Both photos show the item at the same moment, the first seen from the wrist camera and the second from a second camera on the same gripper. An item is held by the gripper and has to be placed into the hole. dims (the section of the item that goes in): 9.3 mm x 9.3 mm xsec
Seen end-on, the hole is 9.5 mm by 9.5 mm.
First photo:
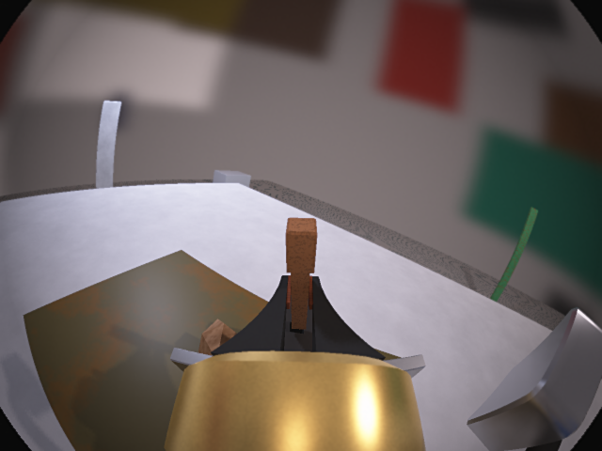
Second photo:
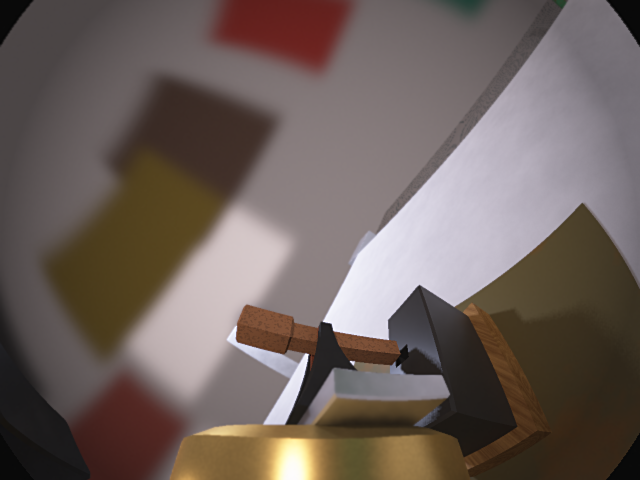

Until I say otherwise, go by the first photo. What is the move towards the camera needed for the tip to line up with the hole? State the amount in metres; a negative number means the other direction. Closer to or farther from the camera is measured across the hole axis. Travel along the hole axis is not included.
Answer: -0.0008
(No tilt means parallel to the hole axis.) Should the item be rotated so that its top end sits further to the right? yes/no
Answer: yes
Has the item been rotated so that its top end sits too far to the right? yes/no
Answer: no
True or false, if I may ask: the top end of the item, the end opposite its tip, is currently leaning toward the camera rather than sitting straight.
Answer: True
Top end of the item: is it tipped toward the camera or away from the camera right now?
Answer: toward
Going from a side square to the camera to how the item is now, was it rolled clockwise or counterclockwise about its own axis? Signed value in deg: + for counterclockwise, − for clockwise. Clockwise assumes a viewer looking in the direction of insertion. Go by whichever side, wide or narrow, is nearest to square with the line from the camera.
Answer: 0
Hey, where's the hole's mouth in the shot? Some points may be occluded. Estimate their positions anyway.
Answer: [297, 327]
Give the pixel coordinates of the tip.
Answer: [298, 323]
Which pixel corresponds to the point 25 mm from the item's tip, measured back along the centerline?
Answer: [299, 300]
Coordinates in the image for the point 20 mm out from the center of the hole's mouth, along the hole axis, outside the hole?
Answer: [304, 306]
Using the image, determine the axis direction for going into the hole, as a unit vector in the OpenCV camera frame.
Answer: [-0.23, 0.92, 0.32]
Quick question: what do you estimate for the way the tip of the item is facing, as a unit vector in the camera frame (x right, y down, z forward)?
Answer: [-0.02, 0.84, 0.54]
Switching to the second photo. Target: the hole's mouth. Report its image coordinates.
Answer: [401, 355]
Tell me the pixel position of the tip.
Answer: [394, 353]
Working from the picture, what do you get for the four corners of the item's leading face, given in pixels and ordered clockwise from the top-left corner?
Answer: [396, 340], [400, 354], [391, 365], [388, 352]
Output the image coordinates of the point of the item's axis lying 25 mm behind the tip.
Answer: [349, 347]
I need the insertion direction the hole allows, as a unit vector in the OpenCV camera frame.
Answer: [0.85, 0.52, -0.02]
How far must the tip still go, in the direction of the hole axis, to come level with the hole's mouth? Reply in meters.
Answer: 0.0053 m
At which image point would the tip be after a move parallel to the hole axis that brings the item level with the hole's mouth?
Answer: [401, 356]
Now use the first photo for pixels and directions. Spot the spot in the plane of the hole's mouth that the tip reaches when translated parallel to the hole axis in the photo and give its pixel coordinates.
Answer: [297, 328]
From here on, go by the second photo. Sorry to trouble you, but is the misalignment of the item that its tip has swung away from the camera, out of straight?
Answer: Yes
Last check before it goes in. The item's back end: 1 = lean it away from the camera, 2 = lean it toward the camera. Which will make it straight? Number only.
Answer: 1
